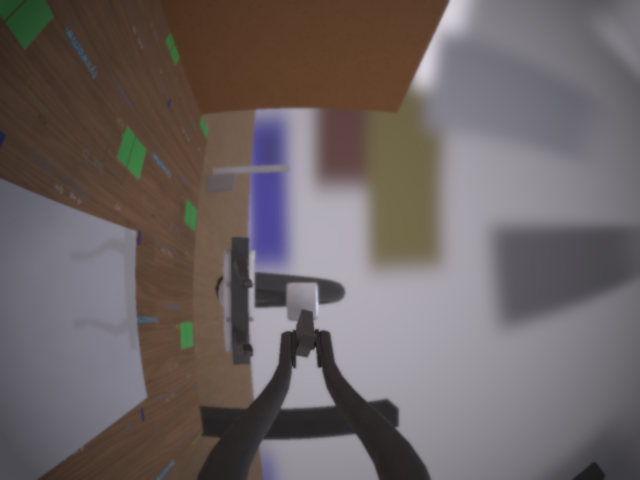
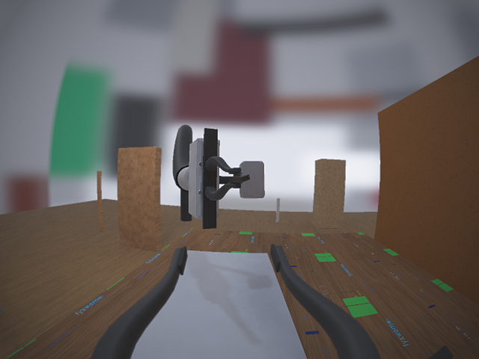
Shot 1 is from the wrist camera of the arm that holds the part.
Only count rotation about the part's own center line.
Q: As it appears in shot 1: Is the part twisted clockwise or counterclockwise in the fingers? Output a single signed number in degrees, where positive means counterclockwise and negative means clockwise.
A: -19
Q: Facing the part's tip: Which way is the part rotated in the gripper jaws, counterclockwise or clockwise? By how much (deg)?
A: 19 degrees counterclockwise
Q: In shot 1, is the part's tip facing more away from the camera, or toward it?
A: away
